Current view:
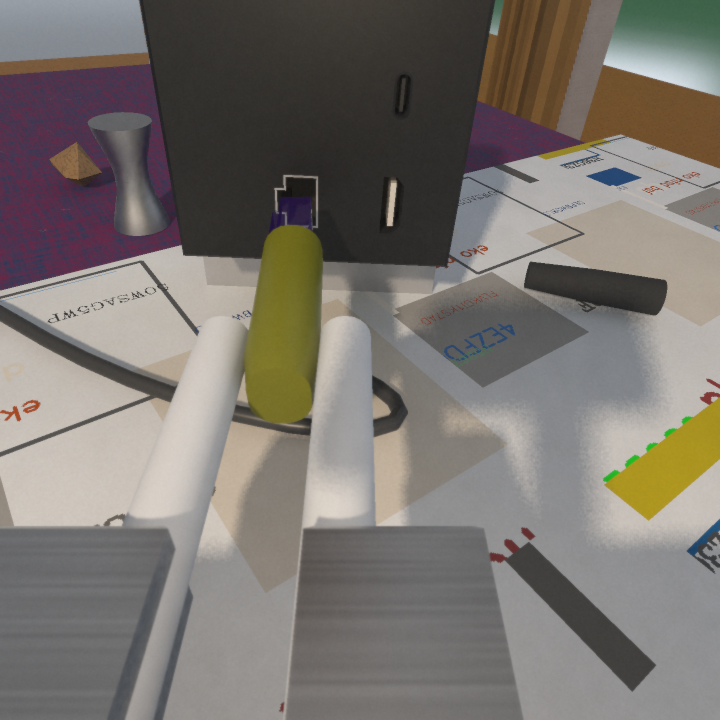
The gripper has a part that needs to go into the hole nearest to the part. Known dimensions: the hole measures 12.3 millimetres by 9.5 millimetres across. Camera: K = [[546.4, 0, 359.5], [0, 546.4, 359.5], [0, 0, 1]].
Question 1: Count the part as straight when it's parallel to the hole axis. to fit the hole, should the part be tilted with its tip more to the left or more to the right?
right
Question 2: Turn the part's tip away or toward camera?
away
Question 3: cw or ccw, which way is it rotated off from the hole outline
ccw
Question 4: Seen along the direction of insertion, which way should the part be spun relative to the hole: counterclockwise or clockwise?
It should be spun clockwise.
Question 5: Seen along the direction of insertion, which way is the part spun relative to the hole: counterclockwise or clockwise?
It's spun counterclockwise.
